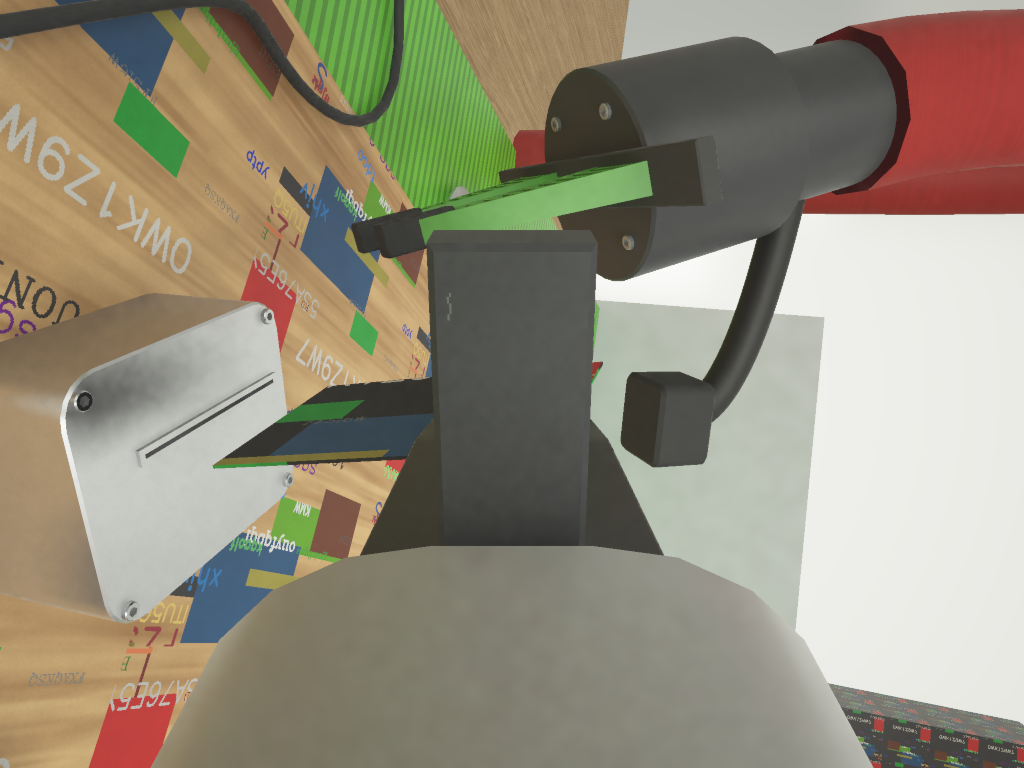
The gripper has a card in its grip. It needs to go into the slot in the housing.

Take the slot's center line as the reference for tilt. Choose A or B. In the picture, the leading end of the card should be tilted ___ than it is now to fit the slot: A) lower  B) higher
B

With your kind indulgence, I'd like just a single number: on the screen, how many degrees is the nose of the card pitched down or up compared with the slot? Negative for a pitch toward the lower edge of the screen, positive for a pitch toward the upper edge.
-9.9°

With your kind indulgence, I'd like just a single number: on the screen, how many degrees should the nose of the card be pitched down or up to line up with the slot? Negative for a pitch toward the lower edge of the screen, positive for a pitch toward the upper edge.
+9.9°

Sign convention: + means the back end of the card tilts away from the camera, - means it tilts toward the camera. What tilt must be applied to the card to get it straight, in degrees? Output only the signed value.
+5.3

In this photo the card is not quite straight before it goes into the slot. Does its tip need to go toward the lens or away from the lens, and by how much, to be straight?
Toward the lens, 5.3°

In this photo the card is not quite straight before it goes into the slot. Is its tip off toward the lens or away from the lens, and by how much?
Away from the lens, 5.3°
